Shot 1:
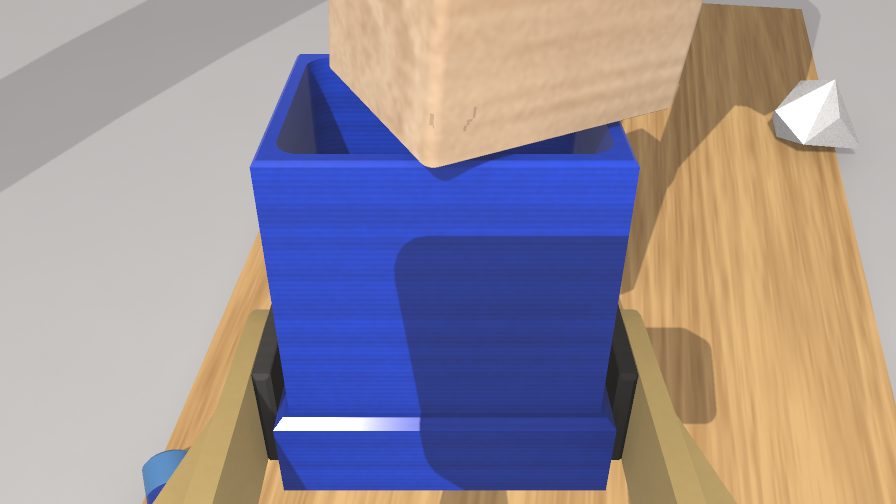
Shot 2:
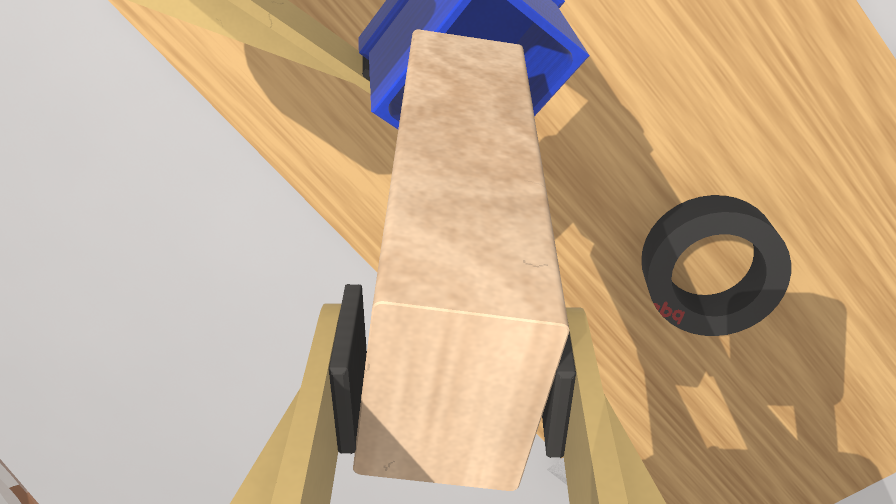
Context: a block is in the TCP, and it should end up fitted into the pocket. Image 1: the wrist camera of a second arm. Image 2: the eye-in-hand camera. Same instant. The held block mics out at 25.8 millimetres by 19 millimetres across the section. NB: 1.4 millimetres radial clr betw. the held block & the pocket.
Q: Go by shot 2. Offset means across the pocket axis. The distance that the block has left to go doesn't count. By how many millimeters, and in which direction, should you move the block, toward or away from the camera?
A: 1.7 mm toward the camera
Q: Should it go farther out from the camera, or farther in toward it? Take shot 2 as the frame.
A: Farther in toward the camera, 1.7 mm.
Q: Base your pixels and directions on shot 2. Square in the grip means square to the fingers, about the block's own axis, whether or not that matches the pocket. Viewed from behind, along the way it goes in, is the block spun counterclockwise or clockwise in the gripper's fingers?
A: clockwise
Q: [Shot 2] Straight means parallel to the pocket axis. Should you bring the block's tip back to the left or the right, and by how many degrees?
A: The left, 6.4°
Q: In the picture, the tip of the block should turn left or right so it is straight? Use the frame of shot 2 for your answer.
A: left
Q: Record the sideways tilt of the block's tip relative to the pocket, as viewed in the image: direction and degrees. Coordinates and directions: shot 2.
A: Right, 6.4°
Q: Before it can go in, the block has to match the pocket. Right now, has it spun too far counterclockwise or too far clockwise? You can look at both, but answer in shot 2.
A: counterclockwise
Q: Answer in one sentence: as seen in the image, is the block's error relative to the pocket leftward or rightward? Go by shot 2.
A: Its error is leftward.
